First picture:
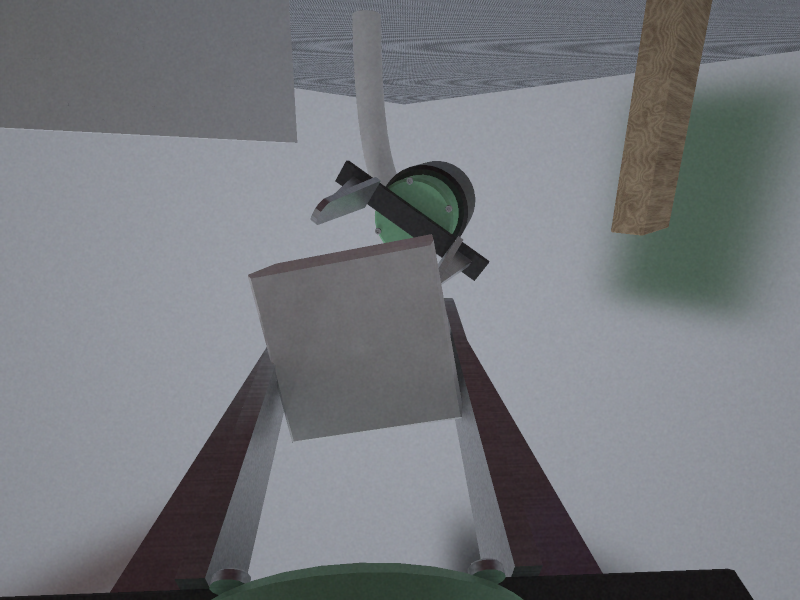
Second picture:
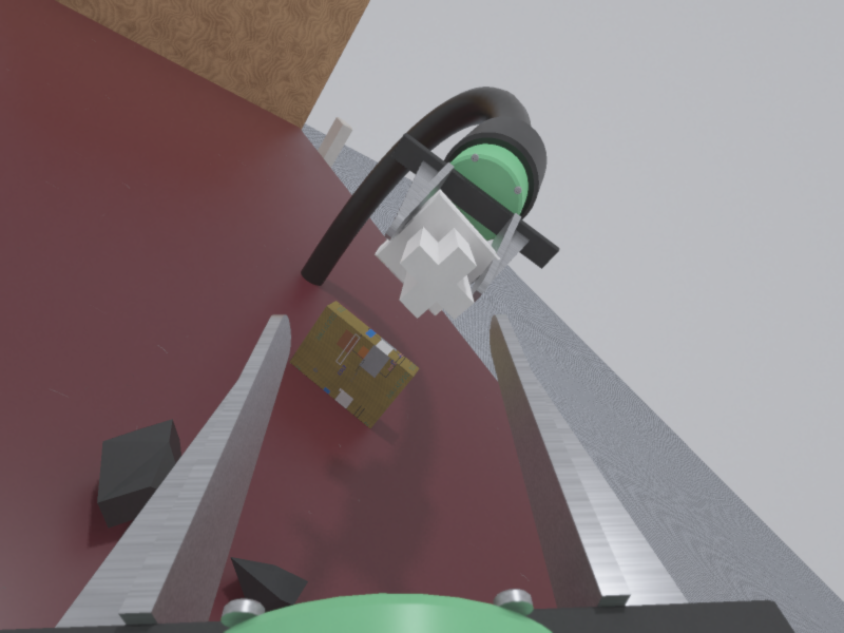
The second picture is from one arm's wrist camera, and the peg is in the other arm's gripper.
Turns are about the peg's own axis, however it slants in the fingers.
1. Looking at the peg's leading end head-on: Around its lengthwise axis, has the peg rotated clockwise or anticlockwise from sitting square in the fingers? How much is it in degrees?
Clockwise, 12°
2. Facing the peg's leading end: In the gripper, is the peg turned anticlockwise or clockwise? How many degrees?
Clockwise, 12°
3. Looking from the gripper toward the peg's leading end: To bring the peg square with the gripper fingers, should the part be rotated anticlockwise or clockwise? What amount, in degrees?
Clockwise, 12°
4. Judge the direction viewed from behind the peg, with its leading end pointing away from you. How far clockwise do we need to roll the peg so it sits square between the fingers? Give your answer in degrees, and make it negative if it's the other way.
12
